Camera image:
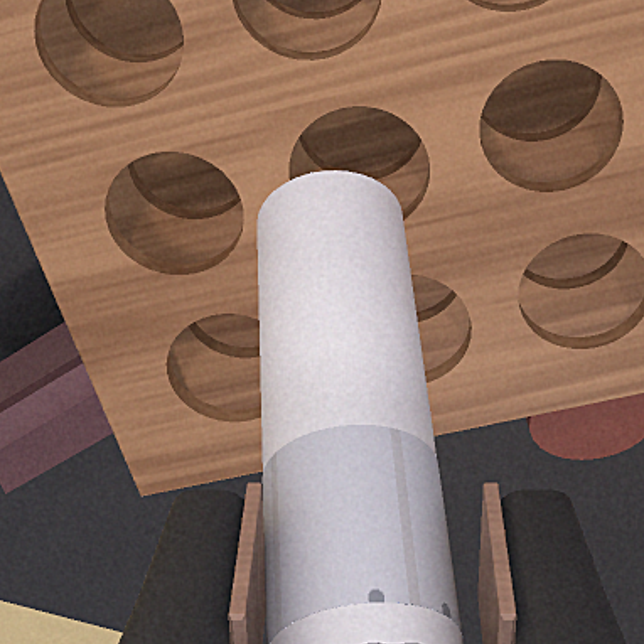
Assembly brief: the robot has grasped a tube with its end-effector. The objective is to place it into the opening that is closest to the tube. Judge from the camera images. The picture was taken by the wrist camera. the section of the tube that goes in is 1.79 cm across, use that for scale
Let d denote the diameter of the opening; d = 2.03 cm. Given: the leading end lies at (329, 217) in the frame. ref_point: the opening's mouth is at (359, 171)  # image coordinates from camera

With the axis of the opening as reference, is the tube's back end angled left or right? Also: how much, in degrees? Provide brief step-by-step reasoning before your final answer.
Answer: Leading end at (329, 217)
50 mm back along its center line: (360, 598)
If it were straight, that would be at (311, 483)
The difference has a component of 55.5 px right
At about 11.06 px/mm, that's 55.5 / 11.06 = 5.0 mm
Its back end leans asin(5.0 / 50) = 6° that way, so its leading end points left
Final answer: right, 6°

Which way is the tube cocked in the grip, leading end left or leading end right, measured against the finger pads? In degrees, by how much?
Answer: left, 5°

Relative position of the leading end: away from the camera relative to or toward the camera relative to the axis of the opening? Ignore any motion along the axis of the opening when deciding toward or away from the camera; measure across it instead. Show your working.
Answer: Leading end at (329, 217), opening at (359, 171)
Gap along the axis ≈ 24.2 mm
Pushed straight in, it lands at (335, 138)
Its miss has a component of 32.1 px toward the camera
Scale that way ≈ 6.41 px/mm
Offset = 32.1 / 6.41 = 5.0 mm
Final answer: toward

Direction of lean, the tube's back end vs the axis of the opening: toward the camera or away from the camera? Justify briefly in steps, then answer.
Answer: Leading end at (329, 217)
50 mm back along its center line: (360, 598)
If it were straight, that would be at (311, 483)
The difference has a component of 135.5 px away from the camera
At about 8.51 px/mm, that's 135.5 / 8.51 = 15.9 mm
Its back end leans asin(15.9 / 50) = 19° that way, so its leading end points toward the camera
Final answer: away
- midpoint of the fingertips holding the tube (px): (372, 539)
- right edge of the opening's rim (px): (429, 175)
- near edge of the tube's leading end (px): (333, 170)
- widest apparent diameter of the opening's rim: 141 px
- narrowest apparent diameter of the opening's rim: 127 px
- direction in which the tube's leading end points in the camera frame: [-0.08, -0.71, 0.70]
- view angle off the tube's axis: 46°
